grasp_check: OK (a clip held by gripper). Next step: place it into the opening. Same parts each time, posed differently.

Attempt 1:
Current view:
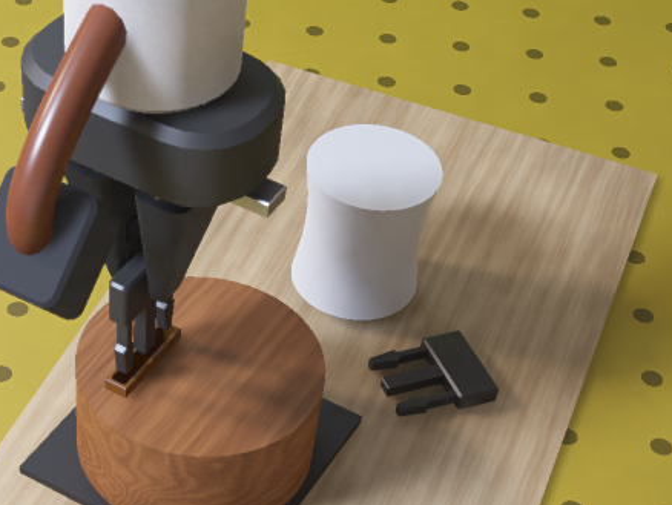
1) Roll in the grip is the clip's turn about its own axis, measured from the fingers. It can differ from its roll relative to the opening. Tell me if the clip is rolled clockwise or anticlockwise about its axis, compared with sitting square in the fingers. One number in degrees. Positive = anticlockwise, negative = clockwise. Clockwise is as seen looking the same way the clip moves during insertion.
0
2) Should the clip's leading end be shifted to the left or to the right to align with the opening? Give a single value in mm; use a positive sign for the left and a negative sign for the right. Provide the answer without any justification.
0.0
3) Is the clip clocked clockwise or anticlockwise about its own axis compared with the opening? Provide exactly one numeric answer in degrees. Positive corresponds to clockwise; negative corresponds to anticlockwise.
0
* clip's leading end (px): x=144, y=346

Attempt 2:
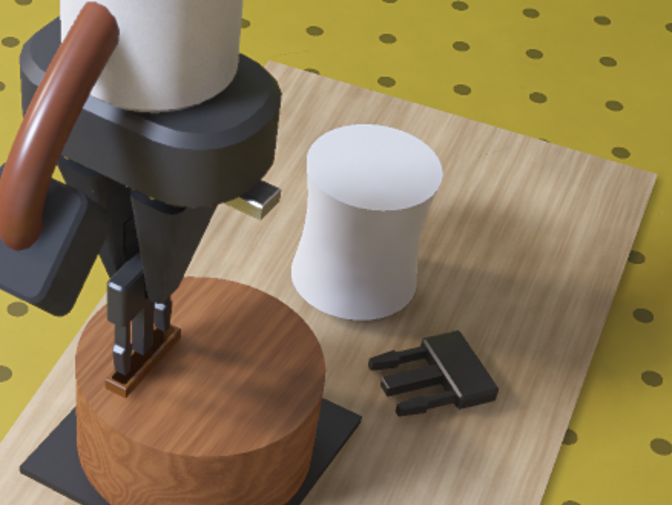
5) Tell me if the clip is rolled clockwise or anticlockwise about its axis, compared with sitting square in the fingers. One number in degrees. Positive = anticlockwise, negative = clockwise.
2
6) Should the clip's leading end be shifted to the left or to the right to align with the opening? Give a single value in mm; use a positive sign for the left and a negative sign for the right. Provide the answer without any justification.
-0.6
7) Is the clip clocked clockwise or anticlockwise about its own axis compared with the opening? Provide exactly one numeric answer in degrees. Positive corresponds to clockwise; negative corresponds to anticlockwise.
0
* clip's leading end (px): x=142, y=348

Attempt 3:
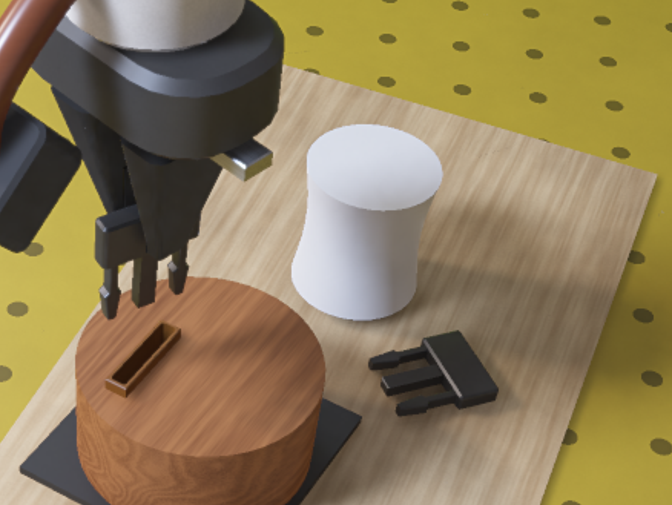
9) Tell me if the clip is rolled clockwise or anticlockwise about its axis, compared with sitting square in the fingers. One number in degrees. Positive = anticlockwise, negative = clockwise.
-12
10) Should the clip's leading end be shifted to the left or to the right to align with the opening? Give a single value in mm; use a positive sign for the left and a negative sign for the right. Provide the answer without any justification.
-1.0
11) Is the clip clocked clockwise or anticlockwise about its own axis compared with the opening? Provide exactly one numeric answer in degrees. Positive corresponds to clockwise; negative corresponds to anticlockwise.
27
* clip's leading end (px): x=142, y=301

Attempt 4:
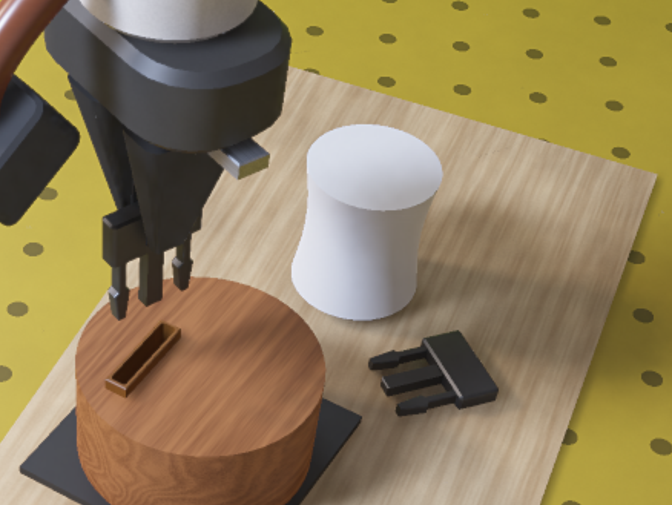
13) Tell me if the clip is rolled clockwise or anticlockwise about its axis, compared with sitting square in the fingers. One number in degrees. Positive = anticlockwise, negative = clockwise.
0
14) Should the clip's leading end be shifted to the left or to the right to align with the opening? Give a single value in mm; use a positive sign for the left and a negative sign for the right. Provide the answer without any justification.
1.7
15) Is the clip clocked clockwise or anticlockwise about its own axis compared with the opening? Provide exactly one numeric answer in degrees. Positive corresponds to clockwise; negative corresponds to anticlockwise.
22
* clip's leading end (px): x=150, y=300

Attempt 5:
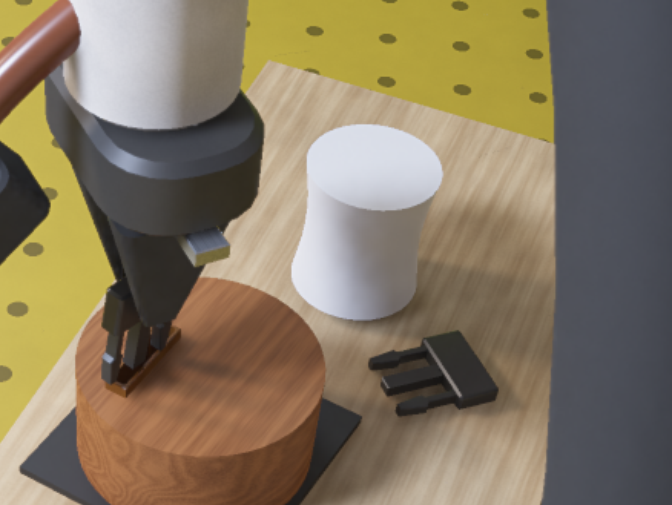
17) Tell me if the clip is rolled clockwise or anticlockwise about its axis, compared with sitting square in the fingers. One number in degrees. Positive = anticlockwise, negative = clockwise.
25
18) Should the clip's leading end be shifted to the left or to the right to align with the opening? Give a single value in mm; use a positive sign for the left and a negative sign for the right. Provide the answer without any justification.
-3.8
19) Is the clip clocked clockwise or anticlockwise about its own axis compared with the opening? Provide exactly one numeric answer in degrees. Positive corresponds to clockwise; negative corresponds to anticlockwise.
9
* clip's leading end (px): x=133, y=362

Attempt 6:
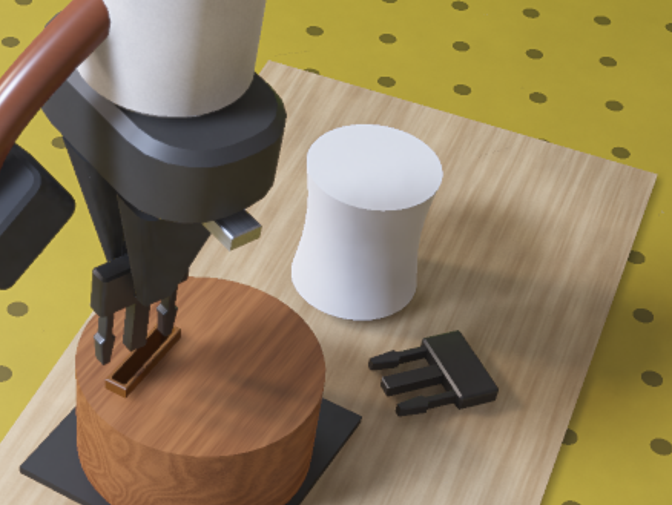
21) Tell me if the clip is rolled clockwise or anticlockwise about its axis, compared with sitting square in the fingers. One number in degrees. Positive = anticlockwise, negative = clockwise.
0
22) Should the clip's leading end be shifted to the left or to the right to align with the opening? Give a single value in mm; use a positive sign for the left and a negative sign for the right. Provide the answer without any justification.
-3.8
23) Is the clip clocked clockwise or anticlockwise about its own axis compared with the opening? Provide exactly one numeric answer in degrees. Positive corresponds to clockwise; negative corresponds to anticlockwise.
22
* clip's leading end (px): x=134, y=344

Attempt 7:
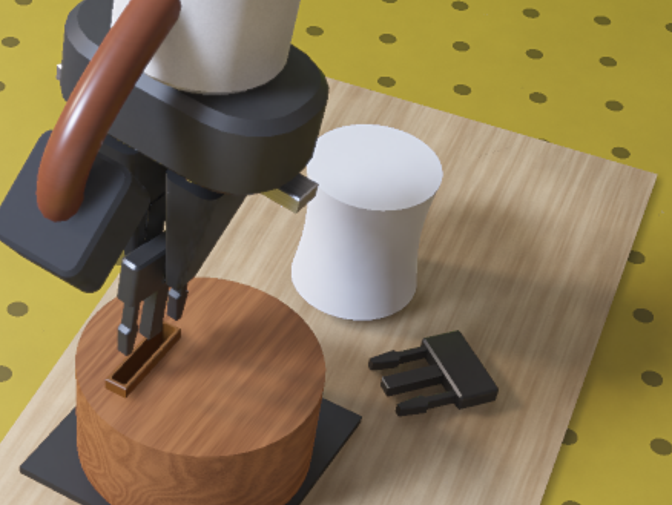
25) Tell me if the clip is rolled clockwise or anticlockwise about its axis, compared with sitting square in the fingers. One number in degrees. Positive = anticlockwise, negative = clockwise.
-5
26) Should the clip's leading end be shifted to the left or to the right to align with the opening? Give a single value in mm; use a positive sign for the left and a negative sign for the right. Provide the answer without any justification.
1.9
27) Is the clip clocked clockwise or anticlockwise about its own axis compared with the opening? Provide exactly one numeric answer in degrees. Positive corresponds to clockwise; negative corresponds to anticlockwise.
9
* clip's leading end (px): x=149, y=332
